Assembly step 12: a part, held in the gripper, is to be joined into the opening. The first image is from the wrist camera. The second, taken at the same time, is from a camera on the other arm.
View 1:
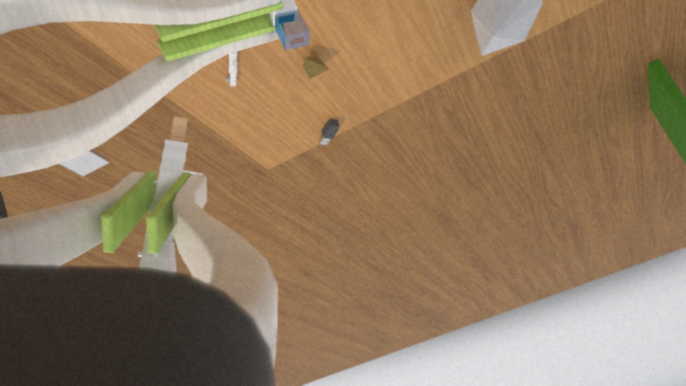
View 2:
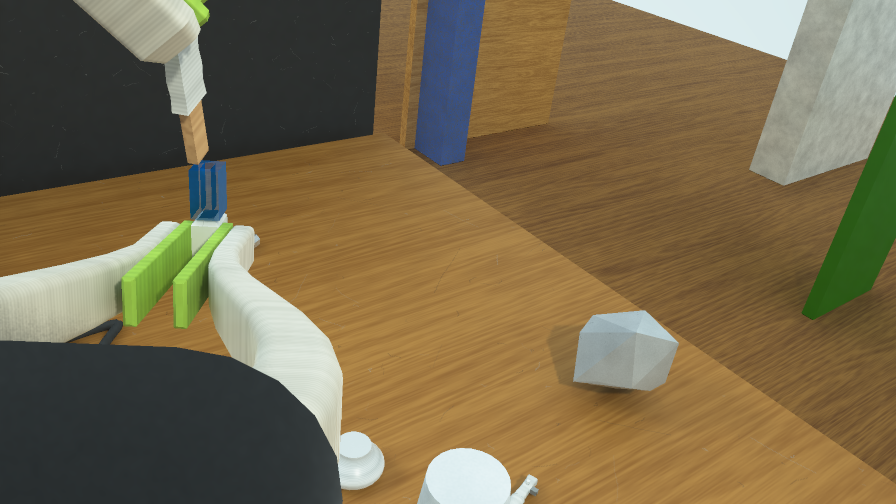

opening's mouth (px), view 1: (297, 40)
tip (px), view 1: (180, 119)
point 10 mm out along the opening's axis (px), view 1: (309, 64)
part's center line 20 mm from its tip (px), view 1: (169, 180)
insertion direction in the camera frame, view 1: [-0.38, -0.80, 0.47]
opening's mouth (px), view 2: (207, 165)
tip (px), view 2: (198, 156)
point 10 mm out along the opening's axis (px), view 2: (206, 112)
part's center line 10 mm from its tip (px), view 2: (187, 92)
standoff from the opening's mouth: 12 mm
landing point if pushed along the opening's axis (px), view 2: (201, 239)
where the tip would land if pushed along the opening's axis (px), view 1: (170, 87)

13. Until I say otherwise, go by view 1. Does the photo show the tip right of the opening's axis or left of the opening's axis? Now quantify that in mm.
38 mm left

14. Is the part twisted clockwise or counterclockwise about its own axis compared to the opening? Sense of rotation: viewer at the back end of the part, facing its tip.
clockwise

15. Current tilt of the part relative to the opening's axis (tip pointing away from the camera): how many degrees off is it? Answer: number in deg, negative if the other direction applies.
+6

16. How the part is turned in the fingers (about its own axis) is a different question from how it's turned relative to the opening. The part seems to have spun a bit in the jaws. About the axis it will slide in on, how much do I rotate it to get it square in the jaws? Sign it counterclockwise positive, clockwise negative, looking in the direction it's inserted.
12°

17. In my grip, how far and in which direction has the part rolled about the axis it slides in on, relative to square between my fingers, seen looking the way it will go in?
12° clockwise

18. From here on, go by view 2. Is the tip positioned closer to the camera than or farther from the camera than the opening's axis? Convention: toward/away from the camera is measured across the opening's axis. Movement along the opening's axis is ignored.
closer

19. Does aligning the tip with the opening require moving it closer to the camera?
no
